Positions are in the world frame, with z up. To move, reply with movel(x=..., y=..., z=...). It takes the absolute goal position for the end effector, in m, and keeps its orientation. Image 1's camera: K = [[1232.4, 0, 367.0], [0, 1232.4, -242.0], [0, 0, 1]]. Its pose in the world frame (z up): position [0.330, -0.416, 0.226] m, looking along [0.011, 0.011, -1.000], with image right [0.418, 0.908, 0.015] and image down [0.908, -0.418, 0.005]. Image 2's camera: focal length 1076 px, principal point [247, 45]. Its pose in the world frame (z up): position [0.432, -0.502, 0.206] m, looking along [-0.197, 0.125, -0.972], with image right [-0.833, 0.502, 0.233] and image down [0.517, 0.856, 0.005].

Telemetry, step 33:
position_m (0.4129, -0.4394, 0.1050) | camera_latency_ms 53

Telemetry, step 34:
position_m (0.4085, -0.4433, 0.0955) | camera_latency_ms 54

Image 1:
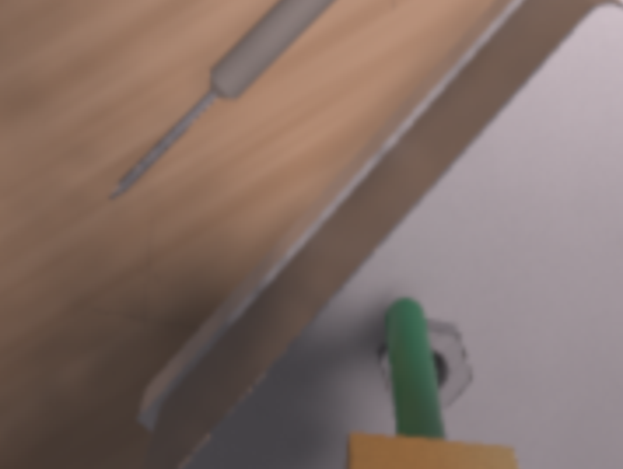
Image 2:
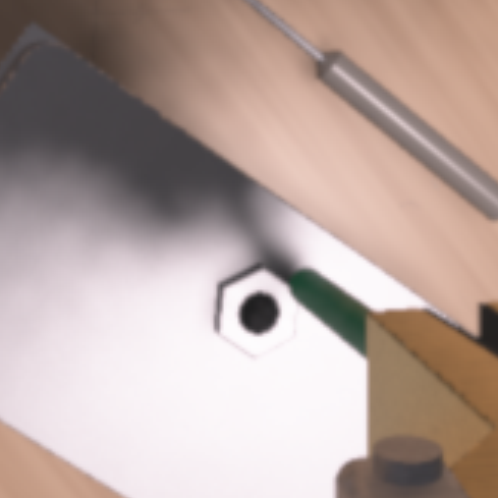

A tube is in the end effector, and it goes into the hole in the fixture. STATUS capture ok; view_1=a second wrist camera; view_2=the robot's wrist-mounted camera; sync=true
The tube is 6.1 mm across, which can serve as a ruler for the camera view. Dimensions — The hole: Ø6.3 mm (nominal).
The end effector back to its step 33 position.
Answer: movel(x=0.4129, y=-0.4394, z=0.1050)
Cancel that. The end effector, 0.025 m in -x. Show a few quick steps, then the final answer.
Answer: Now at (0.4085, -0.4433, 0.0955)
Move by (-0.0250, 0.0000, 0.0000)
x: 0.4085 - 0.0250 = 0.3835
y: -0.4433 + 0.0000 = -0.4433
z: 0.0955 + 0.0000 = 0.0955
=> movel(x=0.3835, y=-0.4433, z=0.0955)
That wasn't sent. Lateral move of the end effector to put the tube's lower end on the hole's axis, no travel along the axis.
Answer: movel(x=0.4171, y=-0.4440, z=0.0955)
